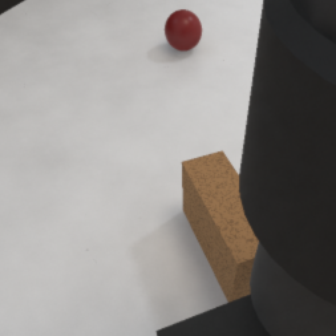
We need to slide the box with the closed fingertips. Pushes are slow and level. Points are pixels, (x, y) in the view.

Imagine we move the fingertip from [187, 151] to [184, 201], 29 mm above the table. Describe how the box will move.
It slides, and turns counterclockwise by about 10° (seen from above).
